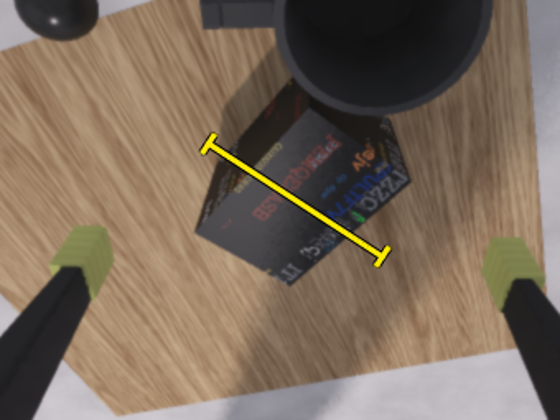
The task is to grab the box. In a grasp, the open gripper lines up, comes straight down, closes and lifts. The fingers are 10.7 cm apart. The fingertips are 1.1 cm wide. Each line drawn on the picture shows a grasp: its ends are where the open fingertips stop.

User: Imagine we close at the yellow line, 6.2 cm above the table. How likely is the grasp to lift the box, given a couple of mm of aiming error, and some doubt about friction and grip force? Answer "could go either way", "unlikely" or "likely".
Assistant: unlikely
